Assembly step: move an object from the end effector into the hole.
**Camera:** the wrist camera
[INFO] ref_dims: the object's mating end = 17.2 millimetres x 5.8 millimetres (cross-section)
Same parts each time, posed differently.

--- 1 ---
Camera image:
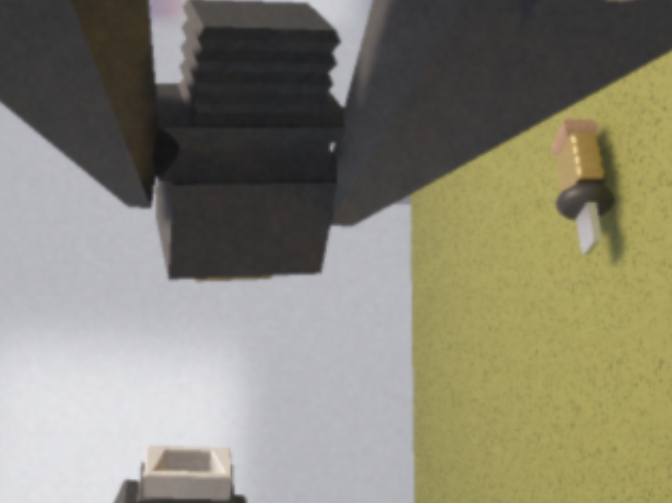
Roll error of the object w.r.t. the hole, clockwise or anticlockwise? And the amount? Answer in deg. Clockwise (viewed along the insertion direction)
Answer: anticlockwise, 9 deg
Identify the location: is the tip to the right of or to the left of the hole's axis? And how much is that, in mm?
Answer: right, 5.9 mm
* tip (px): (231, 273)

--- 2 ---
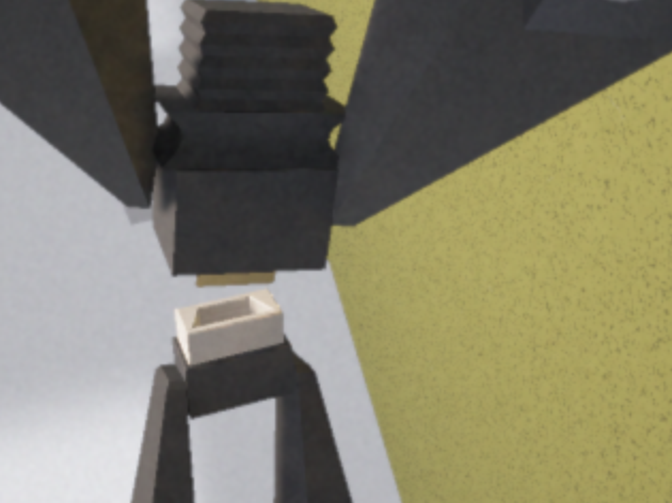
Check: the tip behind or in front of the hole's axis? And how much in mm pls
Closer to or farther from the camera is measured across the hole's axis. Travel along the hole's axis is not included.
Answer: in front, 5.5 mm
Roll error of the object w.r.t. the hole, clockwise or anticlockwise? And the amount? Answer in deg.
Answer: clockwise, 3 deg
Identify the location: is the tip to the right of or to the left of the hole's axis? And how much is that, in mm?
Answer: right, 1.3 mm
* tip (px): (232, 279)

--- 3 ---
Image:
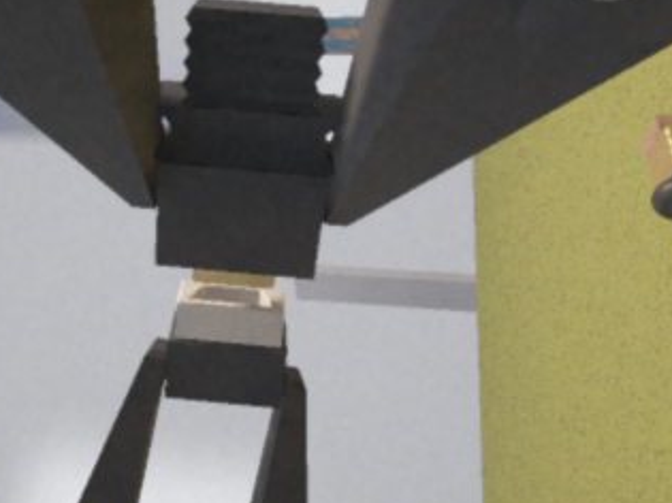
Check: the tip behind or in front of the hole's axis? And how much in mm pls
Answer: 0.0 mm
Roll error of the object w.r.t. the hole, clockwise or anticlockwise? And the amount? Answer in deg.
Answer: 0 deg
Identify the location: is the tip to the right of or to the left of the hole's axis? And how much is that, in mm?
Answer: 0.0 mm
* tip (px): (233, 279)

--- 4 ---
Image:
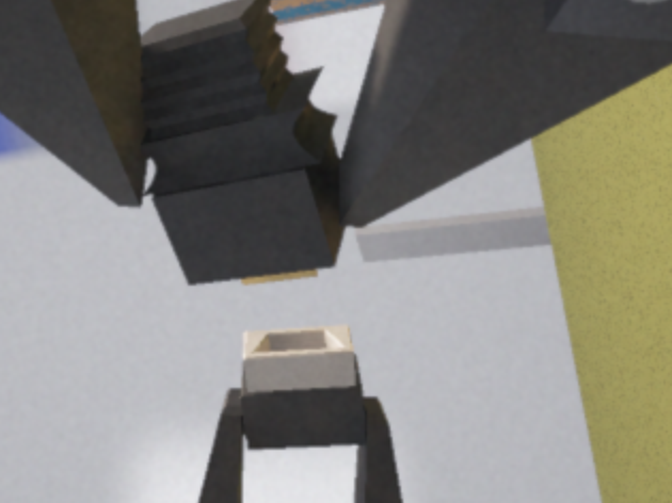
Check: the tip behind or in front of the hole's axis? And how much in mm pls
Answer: behind, 7.4 mm
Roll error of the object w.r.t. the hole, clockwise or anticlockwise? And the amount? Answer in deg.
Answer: clockwise, 14 deg
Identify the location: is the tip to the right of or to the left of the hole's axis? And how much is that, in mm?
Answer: left, 1.7 mm
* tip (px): (283, 273)

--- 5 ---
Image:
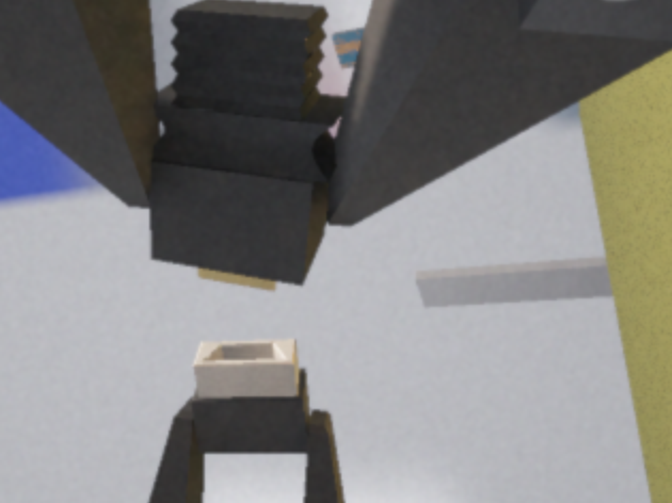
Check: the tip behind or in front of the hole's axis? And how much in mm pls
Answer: in front, 3.6 mm
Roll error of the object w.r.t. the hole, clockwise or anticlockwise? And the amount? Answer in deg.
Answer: clockwise, 9 deg
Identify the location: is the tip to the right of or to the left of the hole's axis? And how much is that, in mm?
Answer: right, 0.9 mm
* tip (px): (239, 278)

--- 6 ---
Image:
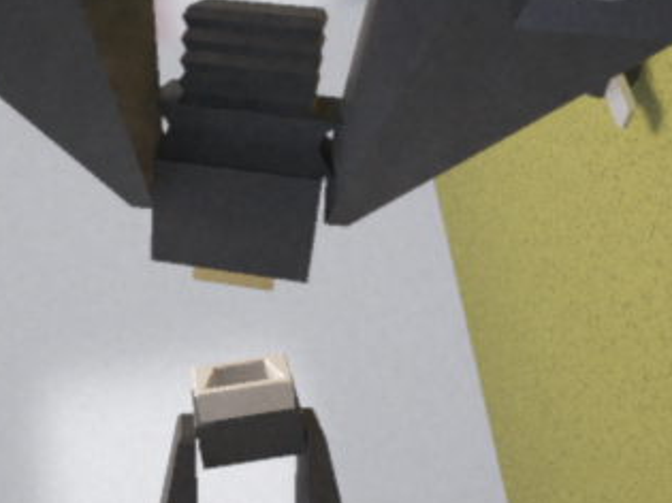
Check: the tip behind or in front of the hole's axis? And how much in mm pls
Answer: in front, 2.0 mm
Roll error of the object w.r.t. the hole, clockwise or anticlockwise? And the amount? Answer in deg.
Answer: clockwise, 16 deg
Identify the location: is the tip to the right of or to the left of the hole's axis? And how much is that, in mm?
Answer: right, 1.2 mm
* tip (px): (234, 279)

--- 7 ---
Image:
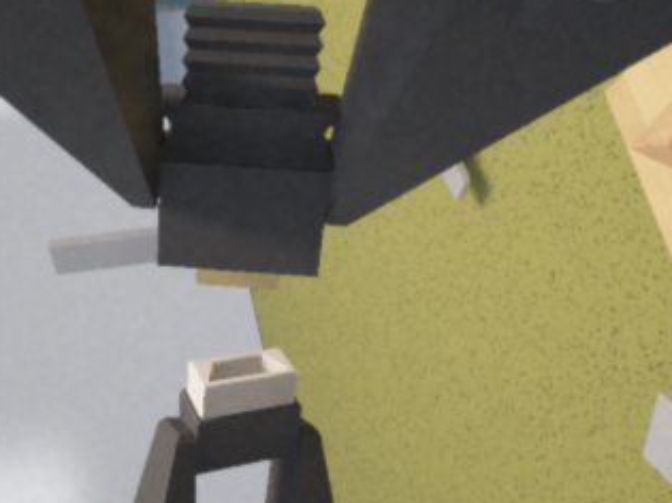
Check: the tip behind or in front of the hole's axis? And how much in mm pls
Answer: in front, 2.7 mm
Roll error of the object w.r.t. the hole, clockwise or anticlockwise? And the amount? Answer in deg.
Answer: clockwise, 23 deg
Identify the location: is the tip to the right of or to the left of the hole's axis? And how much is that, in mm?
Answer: left, 2.9 mm
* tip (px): (237, 281)

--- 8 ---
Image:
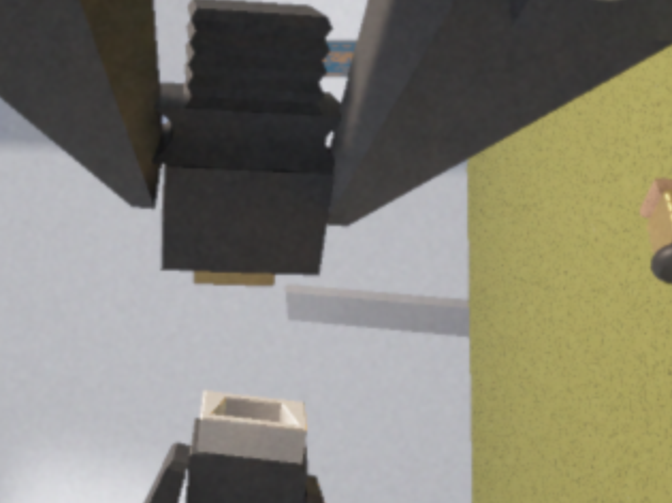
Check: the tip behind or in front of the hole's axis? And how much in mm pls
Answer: behind, 7.7 mm
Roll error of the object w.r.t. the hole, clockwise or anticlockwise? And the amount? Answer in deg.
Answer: anticlockwise, 7 deg
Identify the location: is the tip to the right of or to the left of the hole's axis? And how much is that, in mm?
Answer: left, 8.2 mm
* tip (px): (232, 279)
